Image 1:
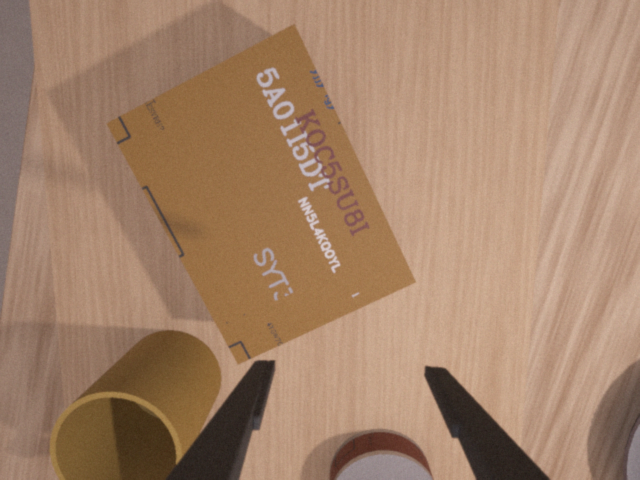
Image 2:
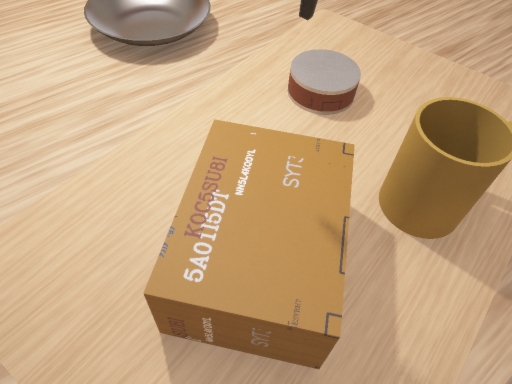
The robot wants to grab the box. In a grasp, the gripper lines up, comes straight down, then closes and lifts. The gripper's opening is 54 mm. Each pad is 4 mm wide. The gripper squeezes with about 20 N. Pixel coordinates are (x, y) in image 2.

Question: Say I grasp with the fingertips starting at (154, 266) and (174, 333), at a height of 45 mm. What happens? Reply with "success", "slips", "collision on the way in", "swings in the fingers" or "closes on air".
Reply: slips
